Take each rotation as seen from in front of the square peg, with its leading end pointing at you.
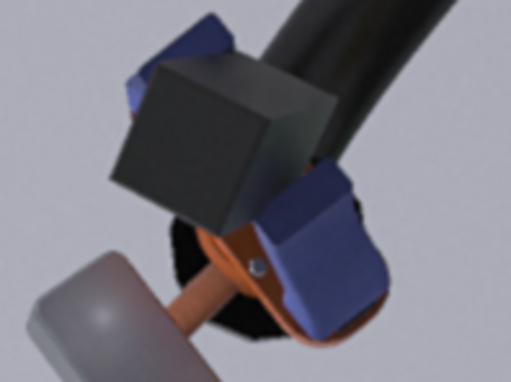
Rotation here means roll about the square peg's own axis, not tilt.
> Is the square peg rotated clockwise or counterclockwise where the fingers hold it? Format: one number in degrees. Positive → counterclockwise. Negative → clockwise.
+24
